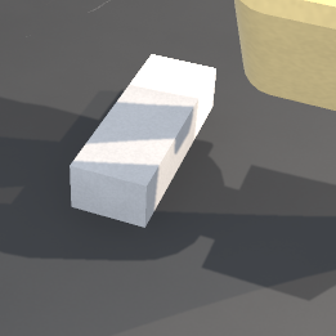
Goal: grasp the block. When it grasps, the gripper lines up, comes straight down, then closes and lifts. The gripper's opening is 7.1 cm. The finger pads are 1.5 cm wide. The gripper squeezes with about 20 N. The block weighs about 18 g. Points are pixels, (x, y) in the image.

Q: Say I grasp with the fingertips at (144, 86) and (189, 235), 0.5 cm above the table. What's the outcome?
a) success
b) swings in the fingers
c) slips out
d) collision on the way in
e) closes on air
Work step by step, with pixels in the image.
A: Way in: a finger hits the block at (146, 61).
Answer: d
